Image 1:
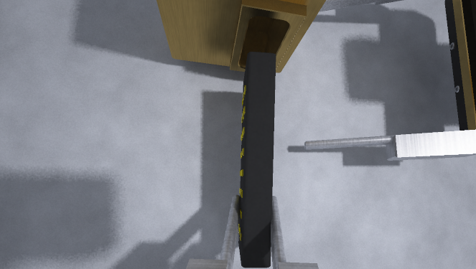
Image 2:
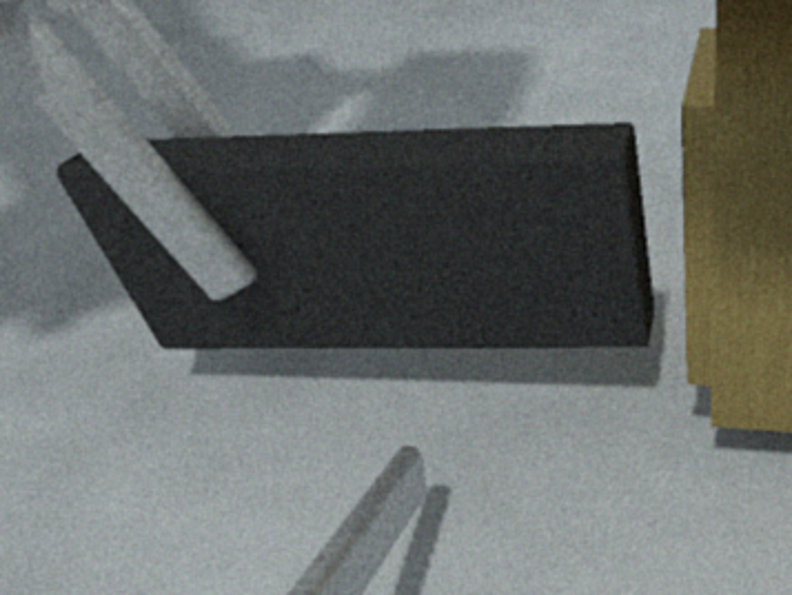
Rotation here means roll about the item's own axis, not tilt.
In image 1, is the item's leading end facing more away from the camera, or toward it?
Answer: away

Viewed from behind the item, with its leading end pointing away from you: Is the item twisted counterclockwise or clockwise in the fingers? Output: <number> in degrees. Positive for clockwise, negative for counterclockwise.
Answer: 6

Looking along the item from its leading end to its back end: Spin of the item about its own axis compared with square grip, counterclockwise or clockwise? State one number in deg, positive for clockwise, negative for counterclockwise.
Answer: -6
